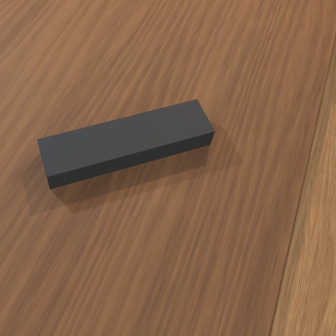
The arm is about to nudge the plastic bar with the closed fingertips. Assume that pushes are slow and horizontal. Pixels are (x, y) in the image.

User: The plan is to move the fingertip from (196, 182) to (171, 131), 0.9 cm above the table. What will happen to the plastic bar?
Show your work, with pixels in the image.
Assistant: In the image, it goes mostly up.
The center of mass is at (126, 142).
The push's line passes right of the center of mass.
Pushing up, right of the center of mass, turns it counterclockwise.
Answer: It slides, and turns counterclockwise by about 20° (seen from above).
